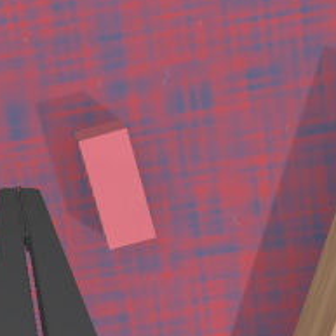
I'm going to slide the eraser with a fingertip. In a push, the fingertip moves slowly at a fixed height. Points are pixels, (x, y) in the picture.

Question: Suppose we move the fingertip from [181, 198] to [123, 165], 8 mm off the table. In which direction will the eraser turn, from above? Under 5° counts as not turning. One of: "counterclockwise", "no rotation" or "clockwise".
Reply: counterclockwise

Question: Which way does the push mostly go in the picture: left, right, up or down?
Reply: left
